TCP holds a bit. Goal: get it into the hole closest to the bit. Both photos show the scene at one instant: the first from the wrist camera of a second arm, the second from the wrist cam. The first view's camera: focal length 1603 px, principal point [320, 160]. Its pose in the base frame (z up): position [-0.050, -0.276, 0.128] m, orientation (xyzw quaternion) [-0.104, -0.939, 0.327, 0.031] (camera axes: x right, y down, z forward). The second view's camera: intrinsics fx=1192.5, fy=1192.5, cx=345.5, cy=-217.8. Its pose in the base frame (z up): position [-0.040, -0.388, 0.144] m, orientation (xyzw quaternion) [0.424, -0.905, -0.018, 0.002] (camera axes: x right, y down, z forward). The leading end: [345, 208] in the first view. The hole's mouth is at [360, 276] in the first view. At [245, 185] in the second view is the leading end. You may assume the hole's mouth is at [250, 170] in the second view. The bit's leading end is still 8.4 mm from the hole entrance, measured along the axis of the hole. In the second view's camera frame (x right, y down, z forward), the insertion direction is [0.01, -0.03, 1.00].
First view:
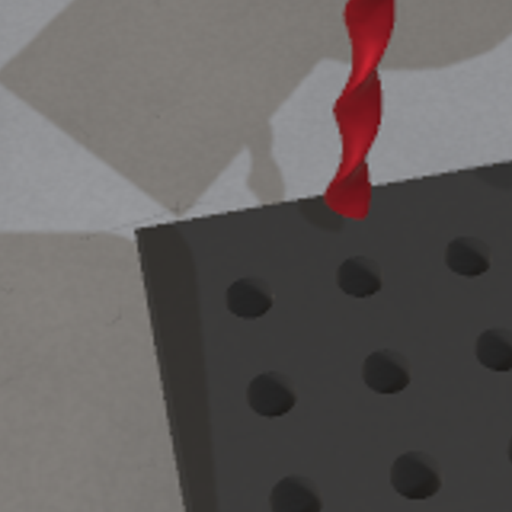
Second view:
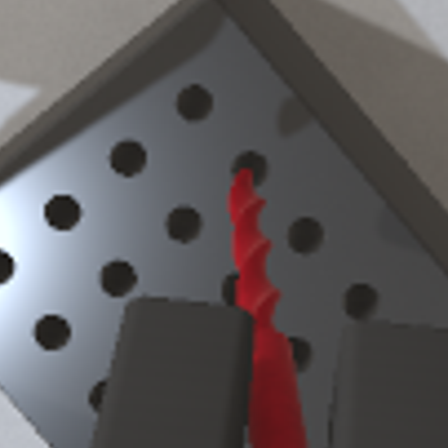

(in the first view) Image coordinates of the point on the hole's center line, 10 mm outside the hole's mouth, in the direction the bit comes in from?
[361, 205]
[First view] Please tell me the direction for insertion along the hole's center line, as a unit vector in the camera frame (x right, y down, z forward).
[0.01, 0.62, 0.78]
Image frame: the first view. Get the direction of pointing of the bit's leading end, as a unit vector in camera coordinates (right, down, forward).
[-0.07, 0.71, 0.70]
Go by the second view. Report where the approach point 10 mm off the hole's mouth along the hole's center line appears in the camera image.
[241, 206]
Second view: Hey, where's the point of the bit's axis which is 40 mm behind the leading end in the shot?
[274, 412]
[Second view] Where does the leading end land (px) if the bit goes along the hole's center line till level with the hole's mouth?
[252, 156]
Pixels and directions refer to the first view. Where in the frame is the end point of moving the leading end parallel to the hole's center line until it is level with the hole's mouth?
[345, 267]
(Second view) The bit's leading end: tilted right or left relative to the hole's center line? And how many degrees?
left, 8 degrees
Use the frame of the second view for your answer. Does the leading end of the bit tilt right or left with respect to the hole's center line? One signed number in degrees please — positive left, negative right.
8
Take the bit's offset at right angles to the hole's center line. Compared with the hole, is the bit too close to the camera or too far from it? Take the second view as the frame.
Too close
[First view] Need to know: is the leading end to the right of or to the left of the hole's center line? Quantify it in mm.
left, 1.2 mm
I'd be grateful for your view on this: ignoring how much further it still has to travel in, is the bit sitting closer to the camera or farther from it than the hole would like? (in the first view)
farther
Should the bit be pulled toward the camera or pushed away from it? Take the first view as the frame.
pulled
